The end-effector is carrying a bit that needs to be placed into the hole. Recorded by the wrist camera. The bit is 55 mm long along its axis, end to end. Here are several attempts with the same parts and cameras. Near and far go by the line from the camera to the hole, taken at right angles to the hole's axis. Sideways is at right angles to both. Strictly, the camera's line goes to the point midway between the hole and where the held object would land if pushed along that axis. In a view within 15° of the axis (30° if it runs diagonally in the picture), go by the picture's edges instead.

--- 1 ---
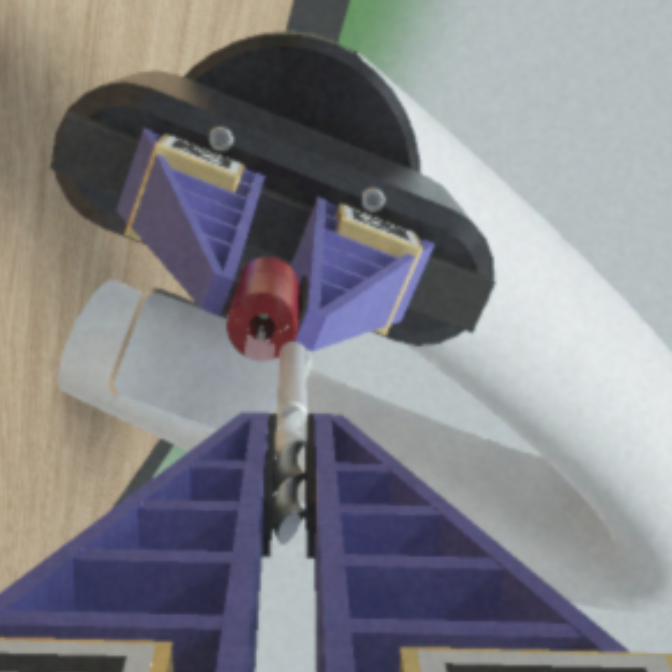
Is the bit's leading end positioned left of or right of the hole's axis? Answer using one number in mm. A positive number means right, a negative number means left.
4.4
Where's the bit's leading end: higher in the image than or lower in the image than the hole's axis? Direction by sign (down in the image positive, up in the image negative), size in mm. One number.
2.5
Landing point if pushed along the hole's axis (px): (293, 345)
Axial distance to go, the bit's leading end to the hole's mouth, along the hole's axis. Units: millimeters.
Unclear when looking along the axis: roughly 0 to 9 mm. A look from the side would help.

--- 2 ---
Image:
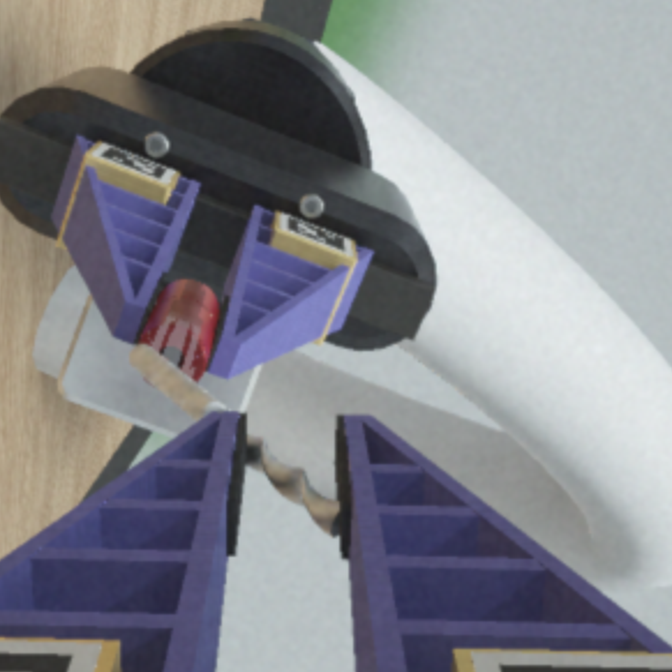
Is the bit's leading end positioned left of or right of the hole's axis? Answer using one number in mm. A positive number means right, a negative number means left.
-3.9
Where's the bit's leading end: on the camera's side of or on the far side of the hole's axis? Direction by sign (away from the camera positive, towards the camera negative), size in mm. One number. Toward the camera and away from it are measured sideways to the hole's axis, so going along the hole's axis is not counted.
-0.5
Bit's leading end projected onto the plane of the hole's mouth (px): (145, 345)
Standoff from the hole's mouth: 4.8 mm

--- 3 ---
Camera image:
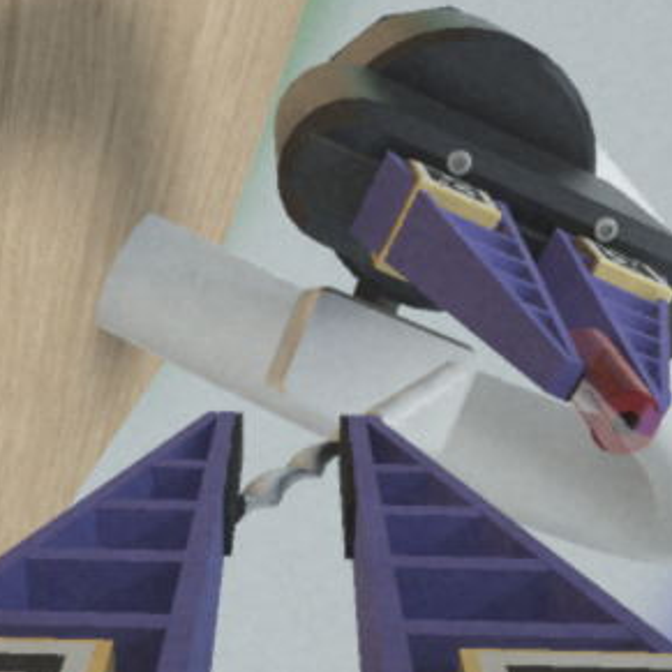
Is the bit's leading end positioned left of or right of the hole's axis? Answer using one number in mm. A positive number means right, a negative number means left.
-16.9
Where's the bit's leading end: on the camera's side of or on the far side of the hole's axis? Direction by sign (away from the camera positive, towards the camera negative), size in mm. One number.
-19.7
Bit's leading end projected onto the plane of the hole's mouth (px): (452, 371)
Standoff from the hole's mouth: 0.9 mm

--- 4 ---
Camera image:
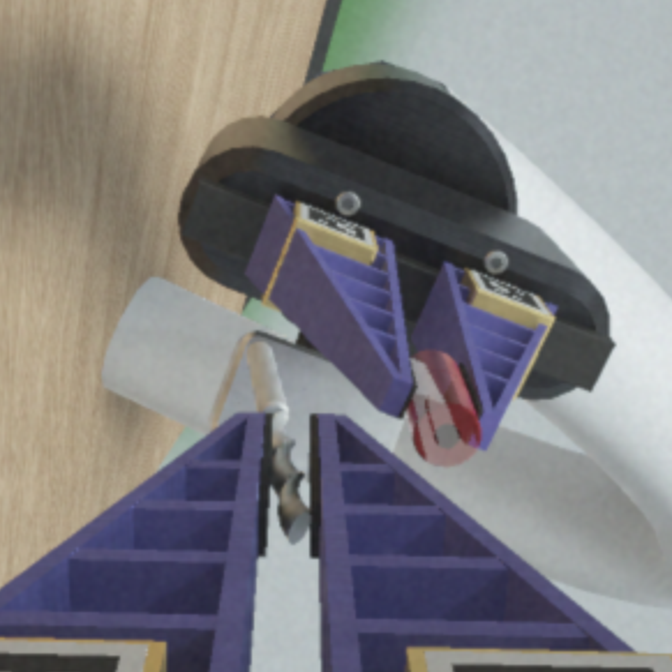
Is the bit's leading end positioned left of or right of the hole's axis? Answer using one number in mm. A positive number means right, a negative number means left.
-24.8
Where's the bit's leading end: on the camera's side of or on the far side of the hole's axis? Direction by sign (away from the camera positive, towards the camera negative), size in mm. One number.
-17.1
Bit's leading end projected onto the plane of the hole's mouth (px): (259, 346)
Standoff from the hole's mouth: 3.3 mm

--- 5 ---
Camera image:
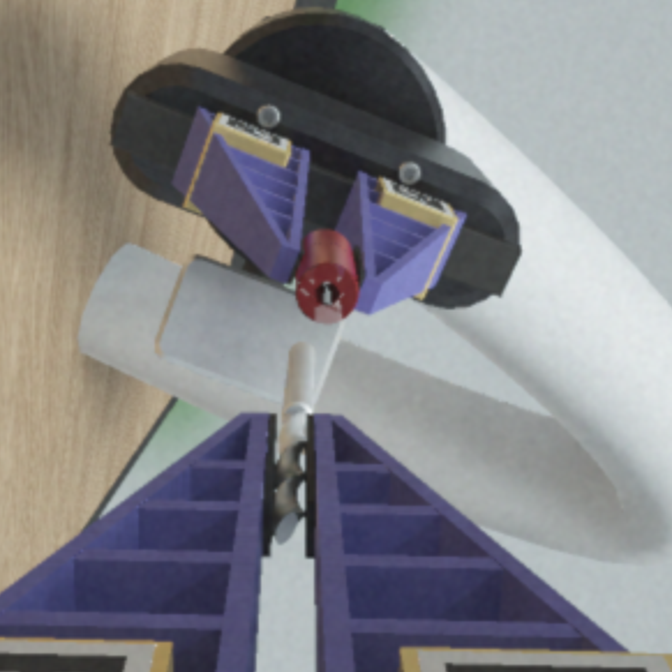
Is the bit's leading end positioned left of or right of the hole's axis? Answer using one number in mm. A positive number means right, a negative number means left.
-4.0
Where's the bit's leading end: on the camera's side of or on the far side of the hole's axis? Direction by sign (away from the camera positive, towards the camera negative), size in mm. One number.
1.5
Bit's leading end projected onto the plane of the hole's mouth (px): (302, 304)
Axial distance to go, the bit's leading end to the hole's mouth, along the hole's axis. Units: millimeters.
Unclear when looking along the axis: roughly 11 to 31 mm. A look from the side would help.

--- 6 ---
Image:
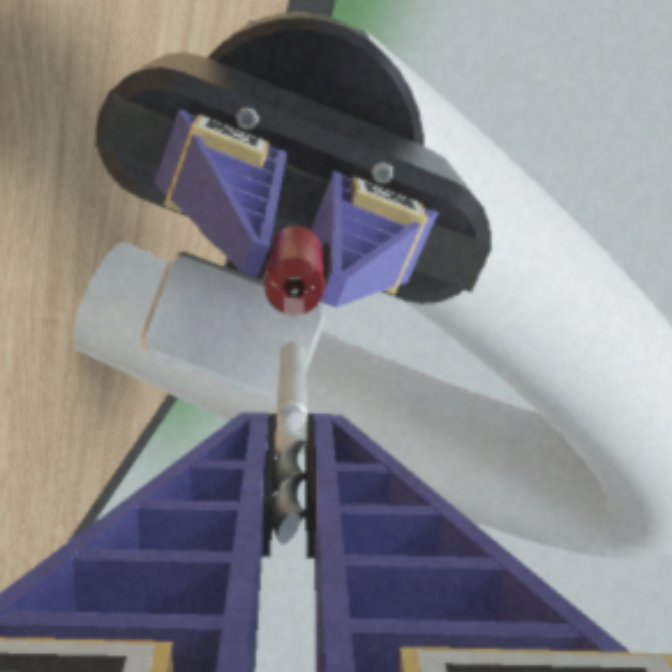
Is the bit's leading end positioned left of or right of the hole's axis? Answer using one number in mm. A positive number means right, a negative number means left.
0.0
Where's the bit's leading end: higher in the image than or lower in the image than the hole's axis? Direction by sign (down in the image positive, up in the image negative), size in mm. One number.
0.0
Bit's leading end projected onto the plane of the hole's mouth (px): (294, 287)
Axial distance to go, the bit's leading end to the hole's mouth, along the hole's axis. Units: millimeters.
Unclear when looking along the axis: roughly 21 to 42 mm. A look from the side would help.

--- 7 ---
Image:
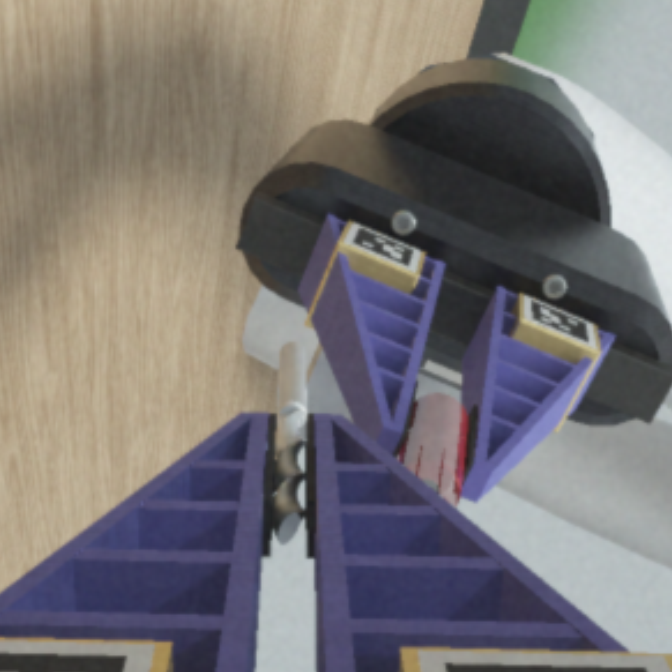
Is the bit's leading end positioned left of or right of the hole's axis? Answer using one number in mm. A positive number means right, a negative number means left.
-23.6
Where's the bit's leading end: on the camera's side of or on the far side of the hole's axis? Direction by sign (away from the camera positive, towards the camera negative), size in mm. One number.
-15.6
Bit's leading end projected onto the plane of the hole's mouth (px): (296, 347)
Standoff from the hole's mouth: 2.6 mm

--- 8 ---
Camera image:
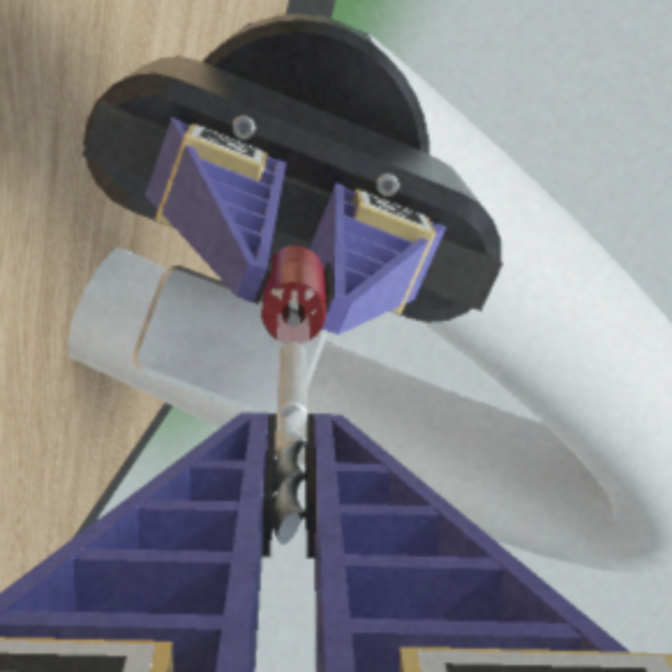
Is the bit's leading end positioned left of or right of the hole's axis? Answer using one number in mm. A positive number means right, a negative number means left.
0.0
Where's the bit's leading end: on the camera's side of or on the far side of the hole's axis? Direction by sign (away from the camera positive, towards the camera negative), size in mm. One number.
0.0
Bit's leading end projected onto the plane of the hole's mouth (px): (293, 314)
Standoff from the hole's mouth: 19.8 mm
